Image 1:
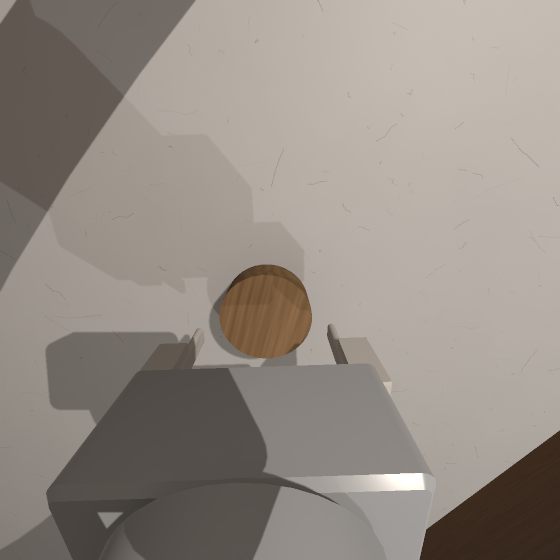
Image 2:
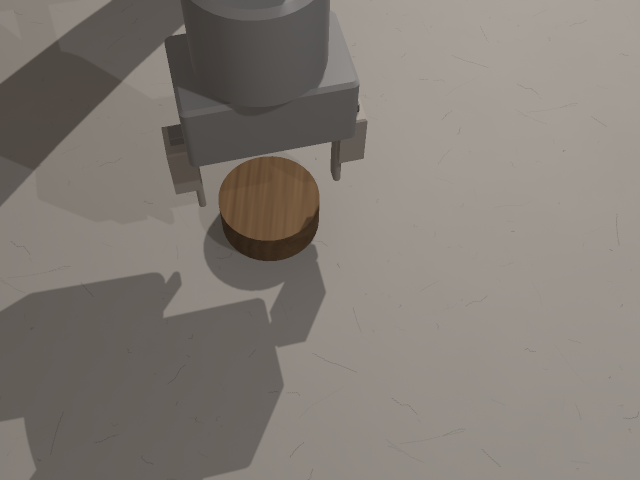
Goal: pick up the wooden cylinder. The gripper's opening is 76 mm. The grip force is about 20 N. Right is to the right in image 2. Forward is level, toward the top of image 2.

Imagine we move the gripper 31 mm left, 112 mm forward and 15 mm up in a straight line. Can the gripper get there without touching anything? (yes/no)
yes
